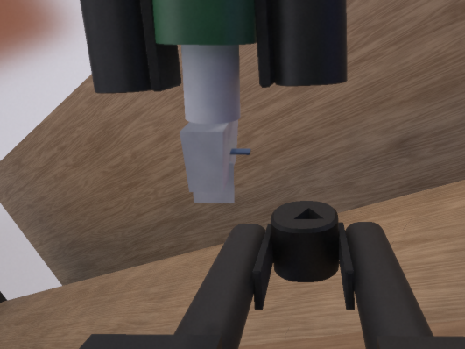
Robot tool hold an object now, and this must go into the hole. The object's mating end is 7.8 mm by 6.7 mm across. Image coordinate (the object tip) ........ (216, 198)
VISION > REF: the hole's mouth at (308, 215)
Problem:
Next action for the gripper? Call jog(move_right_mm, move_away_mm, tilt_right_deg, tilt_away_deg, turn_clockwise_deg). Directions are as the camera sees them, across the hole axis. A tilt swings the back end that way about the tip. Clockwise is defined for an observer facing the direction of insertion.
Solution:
jog(21.2, 33.9, -4, 1, 2)
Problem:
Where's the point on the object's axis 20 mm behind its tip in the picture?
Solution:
(212, 96)
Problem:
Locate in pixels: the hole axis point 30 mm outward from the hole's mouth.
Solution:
(304, 113)
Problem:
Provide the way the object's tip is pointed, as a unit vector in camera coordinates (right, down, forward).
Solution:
[-0.01, 0.96, 0.28]
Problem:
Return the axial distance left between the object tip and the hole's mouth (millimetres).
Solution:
21.2
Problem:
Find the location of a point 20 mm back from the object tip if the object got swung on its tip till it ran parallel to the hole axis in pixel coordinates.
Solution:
(205, 96)
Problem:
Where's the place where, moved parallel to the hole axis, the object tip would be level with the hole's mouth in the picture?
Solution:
(225, 292)
